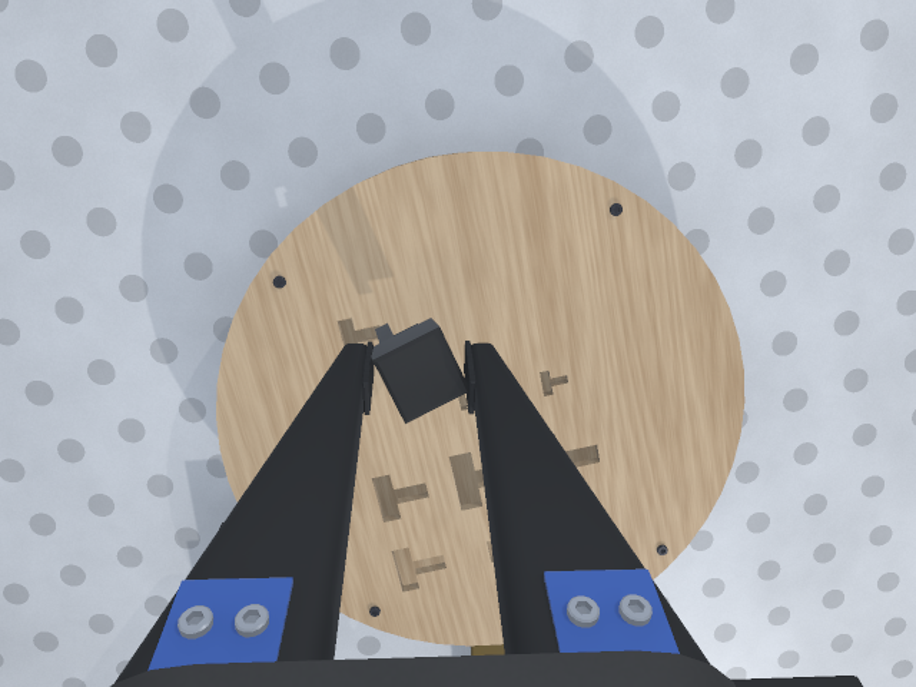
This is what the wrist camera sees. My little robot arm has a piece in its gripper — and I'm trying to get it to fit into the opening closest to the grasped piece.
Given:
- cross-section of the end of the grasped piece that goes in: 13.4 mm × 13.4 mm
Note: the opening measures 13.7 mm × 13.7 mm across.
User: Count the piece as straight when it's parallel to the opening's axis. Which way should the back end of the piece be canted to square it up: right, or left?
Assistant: It should be canted left.

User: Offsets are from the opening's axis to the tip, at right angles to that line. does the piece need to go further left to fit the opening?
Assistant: yes

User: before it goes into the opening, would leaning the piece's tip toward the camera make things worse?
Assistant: no

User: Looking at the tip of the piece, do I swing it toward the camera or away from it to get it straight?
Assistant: Toward

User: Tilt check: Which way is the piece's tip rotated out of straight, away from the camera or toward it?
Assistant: The tip is rotated 7° away from the camera.

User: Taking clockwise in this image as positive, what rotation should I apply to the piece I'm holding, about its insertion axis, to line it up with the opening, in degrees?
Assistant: +13°

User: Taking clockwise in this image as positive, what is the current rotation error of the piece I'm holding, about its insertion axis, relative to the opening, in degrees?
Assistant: -13°

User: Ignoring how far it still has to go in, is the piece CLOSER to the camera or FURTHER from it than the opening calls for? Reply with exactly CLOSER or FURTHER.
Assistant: CLOSER

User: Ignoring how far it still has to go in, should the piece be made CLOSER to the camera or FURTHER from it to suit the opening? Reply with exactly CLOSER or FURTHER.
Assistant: FURTHER

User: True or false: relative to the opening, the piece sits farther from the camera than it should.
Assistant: False
